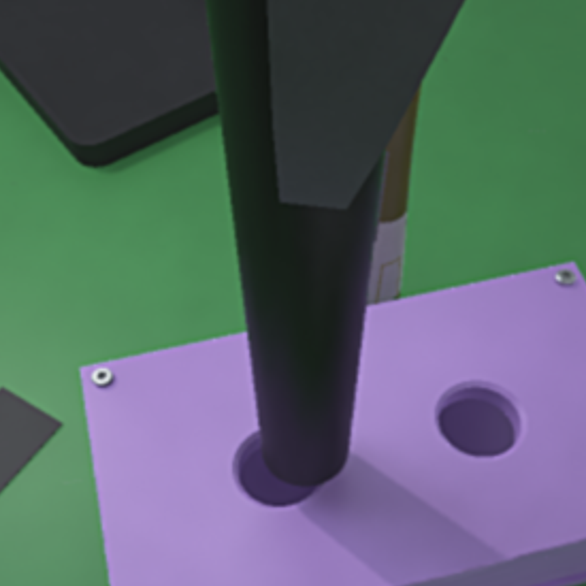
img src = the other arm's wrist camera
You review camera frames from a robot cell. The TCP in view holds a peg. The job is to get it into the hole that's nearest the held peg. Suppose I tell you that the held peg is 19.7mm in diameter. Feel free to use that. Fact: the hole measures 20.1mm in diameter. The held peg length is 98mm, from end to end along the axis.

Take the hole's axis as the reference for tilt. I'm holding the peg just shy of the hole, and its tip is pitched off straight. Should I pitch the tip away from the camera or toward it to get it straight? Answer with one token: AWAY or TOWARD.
AWAY

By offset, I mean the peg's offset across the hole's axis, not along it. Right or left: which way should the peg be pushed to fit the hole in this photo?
It should be pushed to the left.

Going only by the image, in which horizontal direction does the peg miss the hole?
Rightward
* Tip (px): [305, 447]
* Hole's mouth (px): [279, 466]
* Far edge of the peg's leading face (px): [303, 411]
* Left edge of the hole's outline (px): [237, 467]
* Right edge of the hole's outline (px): [322, 464]
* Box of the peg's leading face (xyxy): [261, 411, 348, 486]
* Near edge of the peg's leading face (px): [307, 486]
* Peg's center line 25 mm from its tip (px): [305, 378]
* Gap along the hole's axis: 7.9 mm
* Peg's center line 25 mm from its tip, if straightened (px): [305, 382]
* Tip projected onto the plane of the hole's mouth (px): [305, 464]
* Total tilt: 2.0°
